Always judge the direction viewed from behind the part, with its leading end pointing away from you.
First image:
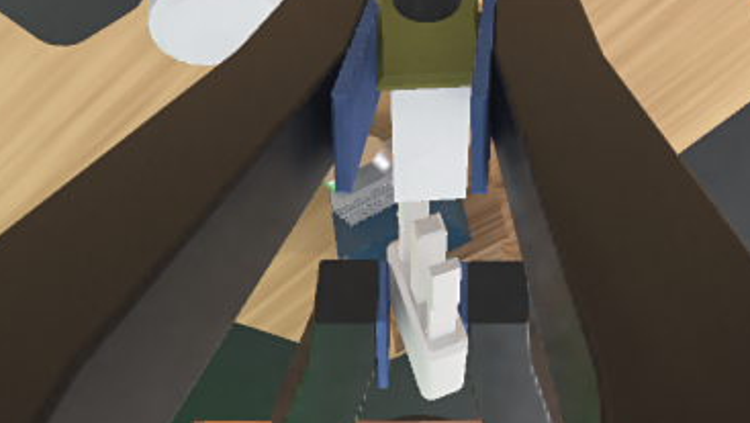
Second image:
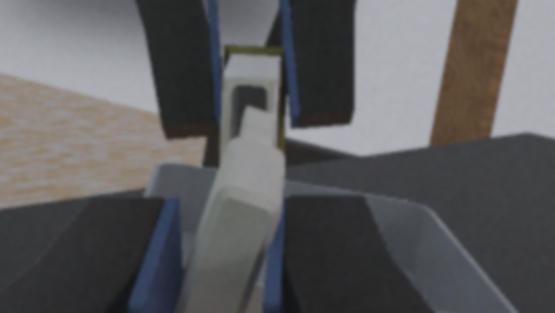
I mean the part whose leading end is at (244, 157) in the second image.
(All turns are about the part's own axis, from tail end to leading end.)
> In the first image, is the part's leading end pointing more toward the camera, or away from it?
Toward
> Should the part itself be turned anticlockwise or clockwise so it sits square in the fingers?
Anticlockwise
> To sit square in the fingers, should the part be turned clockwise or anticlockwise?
Anticlockwise
